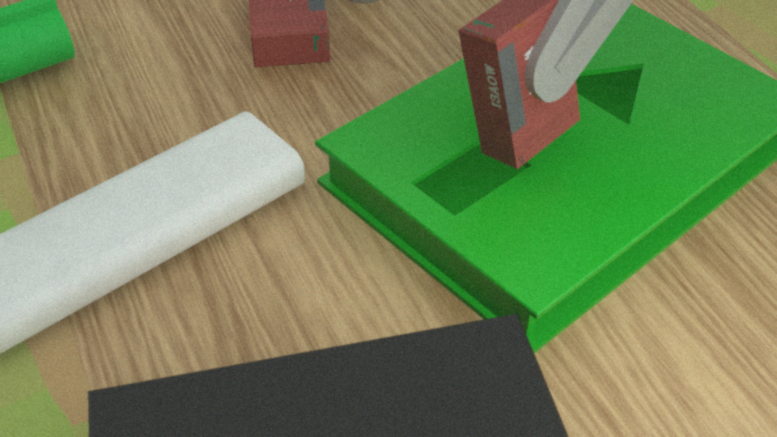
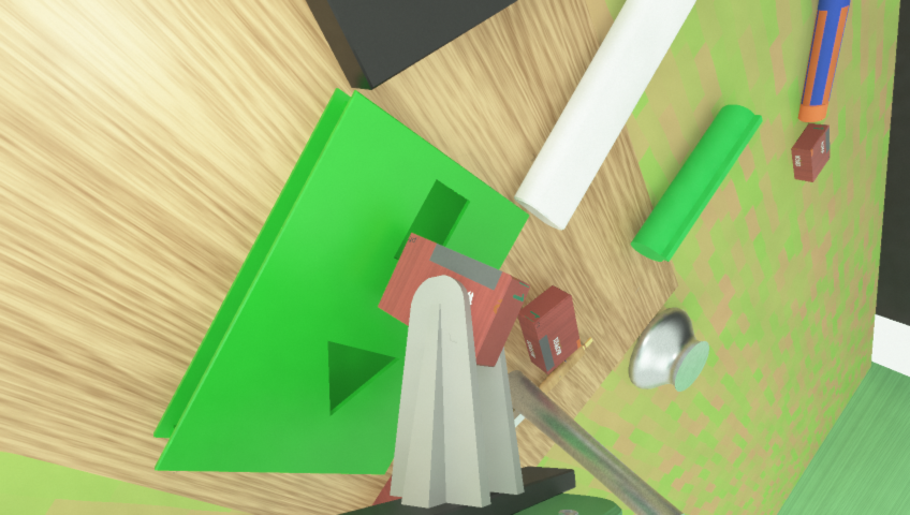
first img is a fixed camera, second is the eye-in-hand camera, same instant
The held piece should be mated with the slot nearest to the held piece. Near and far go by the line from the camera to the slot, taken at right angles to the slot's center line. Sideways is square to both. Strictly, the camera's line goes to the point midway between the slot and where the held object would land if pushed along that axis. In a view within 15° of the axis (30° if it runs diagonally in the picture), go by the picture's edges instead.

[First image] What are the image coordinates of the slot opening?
(471, 173)
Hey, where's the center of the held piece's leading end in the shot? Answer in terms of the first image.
(531, 138)
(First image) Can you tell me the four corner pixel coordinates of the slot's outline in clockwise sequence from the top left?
(410, 182), (486, 134), (531, 165), (454, 216)
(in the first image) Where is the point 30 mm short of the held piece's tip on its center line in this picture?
(517, 42)
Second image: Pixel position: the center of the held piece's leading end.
(406, 273)
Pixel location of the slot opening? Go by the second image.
(433, 228)
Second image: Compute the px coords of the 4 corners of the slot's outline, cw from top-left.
(436, 179), (470, 201), (430, 274), (393, 257)
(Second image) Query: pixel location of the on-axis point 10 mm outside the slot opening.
(449, 237)
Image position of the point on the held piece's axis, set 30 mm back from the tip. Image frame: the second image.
(477, 310)
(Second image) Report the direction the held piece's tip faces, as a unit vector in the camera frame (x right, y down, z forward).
[-0.73, -0.32, 0.60]
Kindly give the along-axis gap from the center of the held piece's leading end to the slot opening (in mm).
6.4 mm
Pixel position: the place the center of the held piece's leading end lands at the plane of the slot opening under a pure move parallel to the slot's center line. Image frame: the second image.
(397, 266)
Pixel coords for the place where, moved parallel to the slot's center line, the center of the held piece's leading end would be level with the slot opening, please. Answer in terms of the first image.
(528, 156)
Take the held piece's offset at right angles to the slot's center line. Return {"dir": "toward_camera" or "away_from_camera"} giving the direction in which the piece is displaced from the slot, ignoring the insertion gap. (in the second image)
{"dir": "toward_camera"}
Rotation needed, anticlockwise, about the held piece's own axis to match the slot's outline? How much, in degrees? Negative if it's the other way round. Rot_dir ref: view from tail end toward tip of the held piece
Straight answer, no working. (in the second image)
-1
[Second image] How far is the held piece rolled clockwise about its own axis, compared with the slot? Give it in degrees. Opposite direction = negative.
-1
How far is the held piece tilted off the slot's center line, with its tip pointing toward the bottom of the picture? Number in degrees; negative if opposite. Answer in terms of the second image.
+7
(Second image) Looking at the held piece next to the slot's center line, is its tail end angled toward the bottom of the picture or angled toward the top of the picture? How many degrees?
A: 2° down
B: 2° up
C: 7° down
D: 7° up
D
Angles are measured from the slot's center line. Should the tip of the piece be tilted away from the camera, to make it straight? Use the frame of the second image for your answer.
Yes
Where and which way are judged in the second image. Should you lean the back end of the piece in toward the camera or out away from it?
toward
